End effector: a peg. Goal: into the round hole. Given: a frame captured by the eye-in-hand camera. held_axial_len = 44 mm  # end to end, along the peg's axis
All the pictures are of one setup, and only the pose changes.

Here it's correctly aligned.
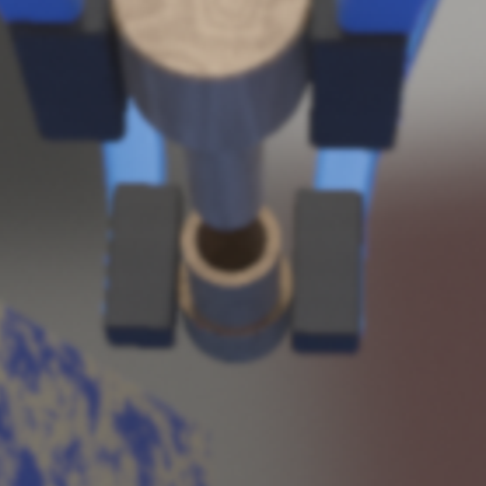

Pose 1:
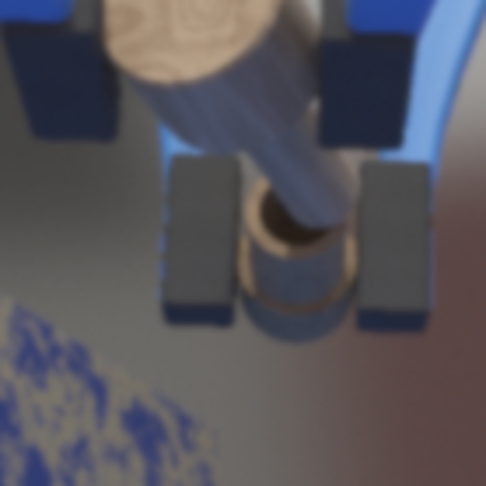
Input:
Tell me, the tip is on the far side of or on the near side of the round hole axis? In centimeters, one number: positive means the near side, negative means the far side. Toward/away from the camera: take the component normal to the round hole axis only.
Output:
-0.07
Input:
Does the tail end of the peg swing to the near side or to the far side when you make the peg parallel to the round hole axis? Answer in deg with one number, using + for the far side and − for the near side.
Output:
0
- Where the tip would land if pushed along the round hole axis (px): [325, 206]
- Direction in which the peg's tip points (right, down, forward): [0.31, 0.27, 0.91]

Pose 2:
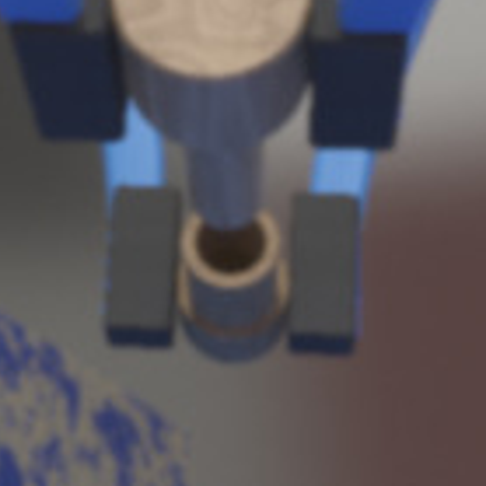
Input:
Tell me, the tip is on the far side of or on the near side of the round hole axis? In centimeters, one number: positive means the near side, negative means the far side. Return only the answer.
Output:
+0.14
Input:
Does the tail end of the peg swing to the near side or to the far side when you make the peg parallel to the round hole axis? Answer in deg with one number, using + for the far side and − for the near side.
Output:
0
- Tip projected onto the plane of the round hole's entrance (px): [230, 251]
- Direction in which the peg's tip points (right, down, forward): [-0.01, 0.28, 0.96]

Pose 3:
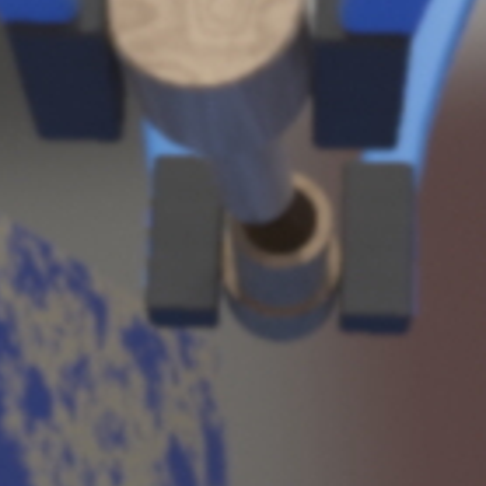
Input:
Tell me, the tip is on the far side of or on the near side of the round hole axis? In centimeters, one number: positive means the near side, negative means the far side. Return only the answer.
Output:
-0.26
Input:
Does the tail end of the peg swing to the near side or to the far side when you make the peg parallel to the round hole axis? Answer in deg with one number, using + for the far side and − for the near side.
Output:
-1
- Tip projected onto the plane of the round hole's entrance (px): [257, 200]
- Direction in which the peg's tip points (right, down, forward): [0.09, 0.24, 0.97]

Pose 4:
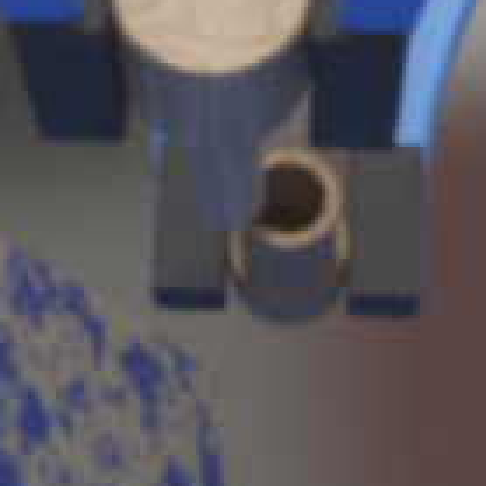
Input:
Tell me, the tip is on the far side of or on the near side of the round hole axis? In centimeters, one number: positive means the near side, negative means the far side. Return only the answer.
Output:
+0.03
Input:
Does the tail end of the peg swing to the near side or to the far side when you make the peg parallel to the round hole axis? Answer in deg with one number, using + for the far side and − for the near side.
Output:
-3
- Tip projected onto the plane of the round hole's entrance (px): [226, 202]
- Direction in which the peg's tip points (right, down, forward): [-0.01, 0.29, 0.96]

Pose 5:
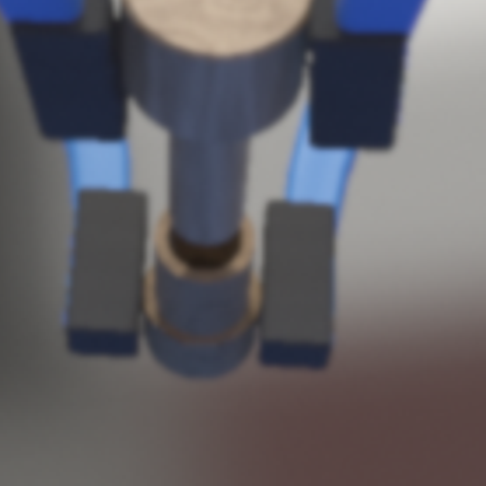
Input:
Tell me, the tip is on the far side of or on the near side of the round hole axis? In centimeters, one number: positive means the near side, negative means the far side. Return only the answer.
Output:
0.00
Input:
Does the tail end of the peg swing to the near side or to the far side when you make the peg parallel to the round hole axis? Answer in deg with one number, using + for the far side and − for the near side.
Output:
0
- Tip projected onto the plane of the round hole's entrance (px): [204, 237]
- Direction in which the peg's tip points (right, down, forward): [-0.08, 0.37, 0.93]

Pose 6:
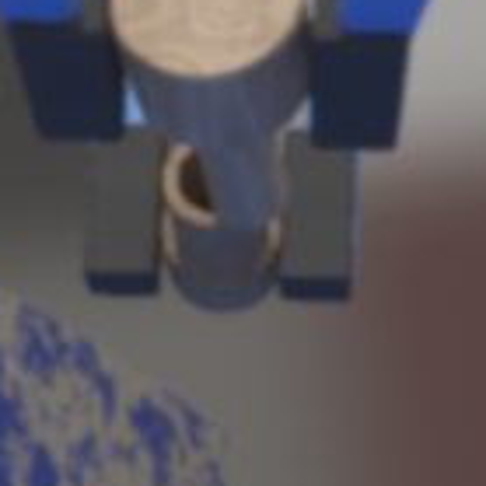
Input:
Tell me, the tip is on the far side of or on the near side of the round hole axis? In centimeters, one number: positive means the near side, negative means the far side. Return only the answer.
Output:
+0.34
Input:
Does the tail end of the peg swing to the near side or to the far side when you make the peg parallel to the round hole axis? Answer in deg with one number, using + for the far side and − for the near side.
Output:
-1
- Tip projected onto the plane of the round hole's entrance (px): [250, 200]
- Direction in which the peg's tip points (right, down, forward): [0.06, 0.28, 0.96]

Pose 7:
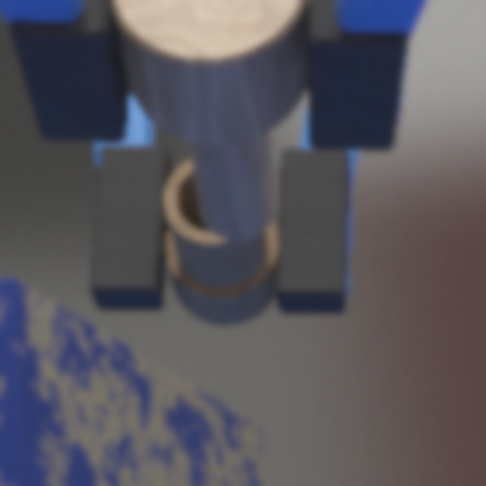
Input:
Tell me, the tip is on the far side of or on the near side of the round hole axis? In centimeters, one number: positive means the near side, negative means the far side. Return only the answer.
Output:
+0.75
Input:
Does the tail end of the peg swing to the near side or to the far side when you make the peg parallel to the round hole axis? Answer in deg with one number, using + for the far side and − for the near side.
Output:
-4
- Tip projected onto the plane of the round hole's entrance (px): [244, 248]
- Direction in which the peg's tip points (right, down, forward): [0.03, 0.35, 0.94]
